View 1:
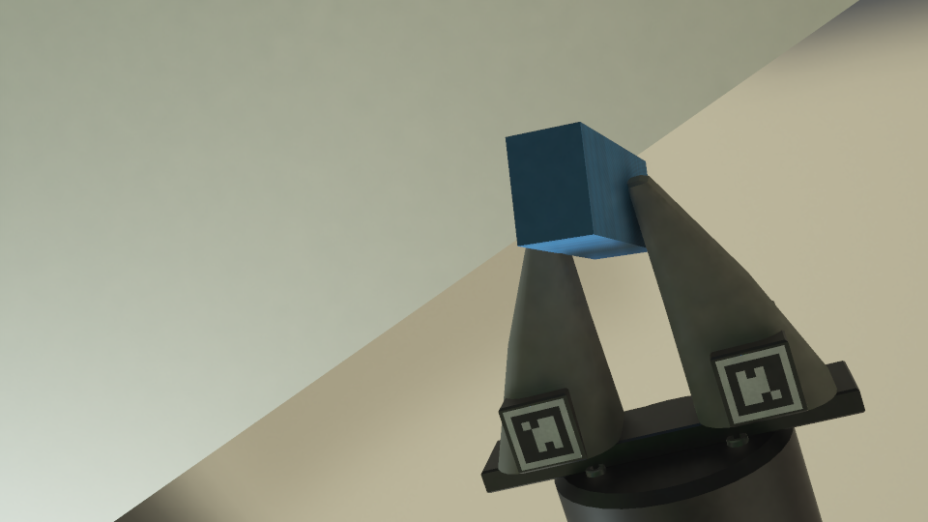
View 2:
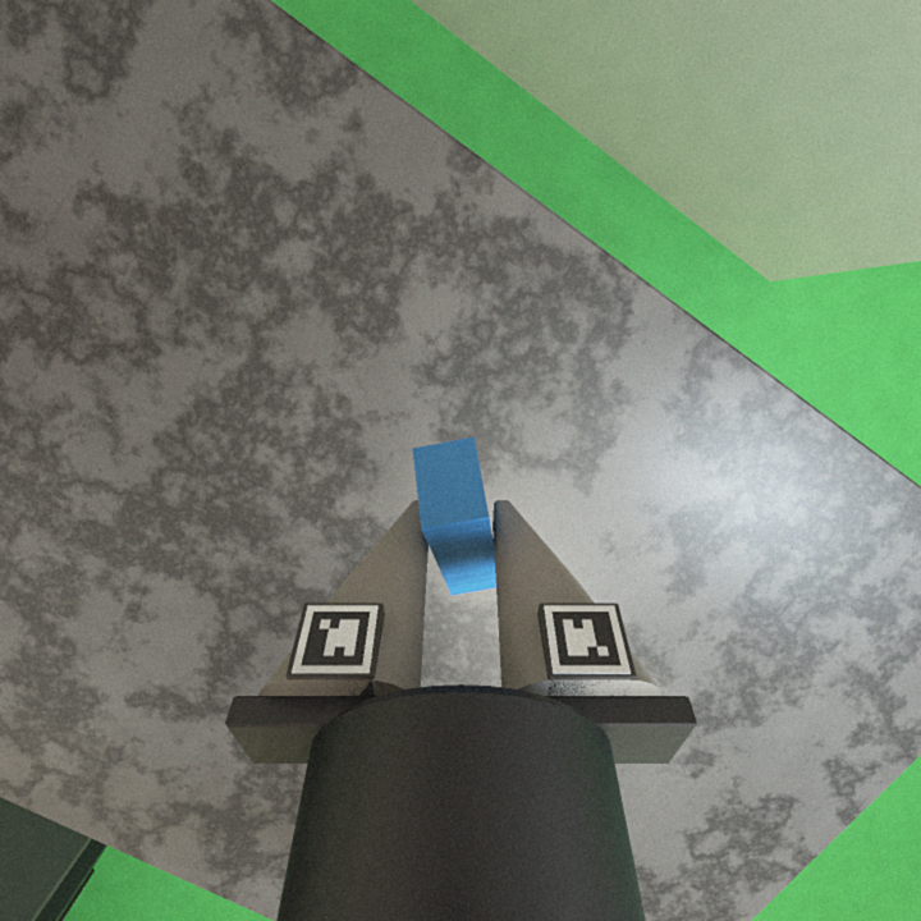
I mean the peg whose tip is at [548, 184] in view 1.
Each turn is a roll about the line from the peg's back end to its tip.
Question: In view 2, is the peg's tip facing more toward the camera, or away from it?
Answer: Away
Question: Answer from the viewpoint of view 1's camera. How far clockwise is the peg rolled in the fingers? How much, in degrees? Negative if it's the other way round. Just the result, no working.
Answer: 8
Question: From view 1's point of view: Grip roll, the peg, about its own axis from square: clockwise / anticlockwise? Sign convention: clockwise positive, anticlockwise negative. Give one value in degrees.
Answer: 8
